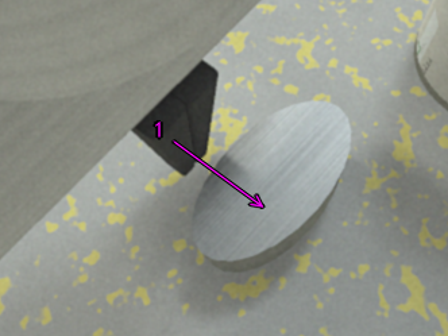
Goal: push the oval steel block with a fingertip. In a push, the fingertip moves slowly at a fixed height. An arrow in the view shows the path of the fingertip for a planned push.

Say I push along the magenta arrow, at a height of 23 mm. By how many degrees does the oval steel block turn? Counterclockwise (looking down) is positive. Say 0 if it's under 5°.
25
